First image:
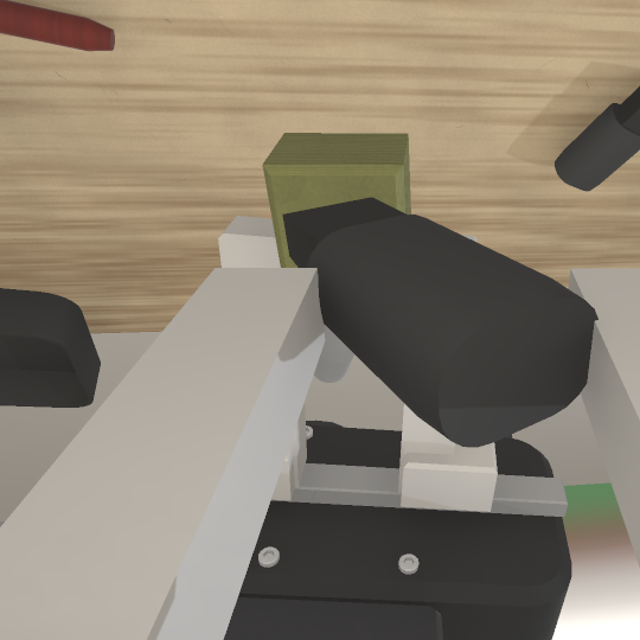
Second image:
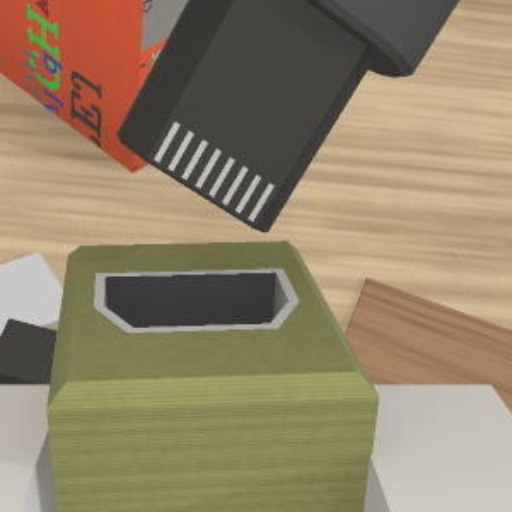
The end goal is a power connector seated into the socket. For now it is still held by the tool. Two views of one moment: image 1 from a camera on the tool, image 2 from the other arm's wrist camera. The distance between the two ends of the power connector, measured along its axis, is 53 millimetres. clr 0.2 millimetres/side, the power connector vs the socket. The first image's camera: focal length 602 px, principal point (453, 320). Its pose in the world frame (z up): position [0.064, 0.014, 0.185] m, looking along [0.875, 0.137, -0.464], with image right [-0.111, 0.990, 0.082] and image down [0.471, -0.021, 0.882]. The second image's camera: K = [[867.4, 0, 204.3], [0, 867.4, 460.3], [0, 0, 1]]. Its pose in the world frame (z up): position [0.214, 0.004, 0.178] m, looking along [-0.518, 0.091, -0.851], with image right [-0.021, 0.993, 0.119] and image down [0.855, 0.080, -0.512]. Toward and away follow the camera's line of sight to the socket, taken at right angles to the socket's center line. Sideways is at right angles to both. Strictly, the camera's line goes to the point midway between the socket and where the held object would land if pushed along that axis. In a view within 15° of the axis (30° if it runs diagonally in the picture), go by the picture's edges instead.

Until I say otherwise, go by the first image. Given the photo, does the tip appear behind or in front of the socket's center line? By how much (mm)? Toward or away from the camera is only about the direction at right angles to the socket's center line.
7 mm in front
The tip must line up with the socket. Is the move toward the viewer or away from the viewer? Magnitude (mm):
7 mm away
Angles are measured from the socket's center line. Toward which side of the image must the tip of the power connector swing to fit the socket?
Right
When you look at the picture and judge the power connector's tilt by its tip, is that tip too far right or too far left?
The tip is too far left.
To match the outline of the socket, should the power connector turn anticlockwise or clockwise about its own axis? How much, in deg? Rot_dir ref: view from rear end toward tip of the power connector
0°
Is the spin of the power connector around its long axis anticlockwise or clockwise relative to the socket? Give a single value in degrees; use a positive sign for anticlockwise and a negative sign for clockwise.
0
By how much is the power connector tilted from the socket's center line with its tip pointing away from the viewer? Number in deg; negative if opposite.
20
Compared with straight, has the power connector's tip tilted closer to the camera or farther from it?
Farther from the camera.
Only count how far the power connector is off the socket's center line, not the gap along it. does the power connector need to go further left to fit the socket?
no
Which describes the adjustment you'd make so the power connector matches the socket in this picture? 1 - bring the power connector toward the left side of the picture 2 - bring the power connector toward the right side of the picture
2
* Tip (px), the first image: (332, 239)
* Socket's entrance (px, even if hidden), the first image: (341, 255)
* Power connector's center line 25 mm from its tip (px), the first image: (401, 286)
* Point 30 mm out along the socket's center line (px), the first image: (313, 352)
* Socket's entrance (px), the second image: (196, 298)
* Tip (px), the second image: (193, 187)
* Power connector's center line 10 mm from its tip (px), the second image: (251, 87)
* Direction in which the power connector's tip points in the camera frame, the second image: [-0.52, 0.80, 0.29]
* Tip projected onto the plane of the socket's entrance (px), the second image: (193, 270)
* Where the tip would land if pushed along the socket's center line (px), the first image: (339, 219)
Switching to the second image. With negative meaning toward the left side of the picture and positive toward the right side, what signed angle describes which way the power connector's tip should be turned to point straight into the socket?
+31°
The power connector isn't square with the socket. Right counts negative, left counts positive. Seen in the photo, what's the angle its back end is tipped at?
-31°
